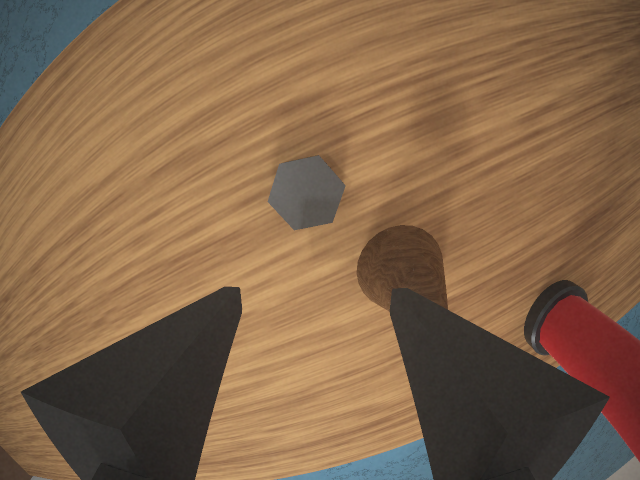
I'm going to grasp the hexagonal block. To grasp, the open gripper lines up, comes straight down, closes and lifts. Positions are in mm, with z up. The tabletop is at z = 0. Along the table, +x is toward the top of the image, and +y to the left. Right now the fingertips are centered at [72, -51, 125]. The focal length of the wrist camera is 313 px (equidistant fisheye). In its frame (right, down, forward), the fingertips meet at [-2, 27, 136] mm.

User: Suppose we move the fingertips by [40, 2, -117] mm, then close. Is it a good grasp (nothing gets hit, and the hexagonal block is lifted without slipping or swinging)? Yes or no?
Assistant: Yes

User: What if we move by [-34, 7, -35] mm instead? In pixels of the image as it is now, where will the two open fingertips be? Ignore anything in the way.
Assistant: [249, 322] and [361, 323]

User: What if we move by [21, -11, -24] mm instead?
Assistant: [270, 239] and [404, 240]
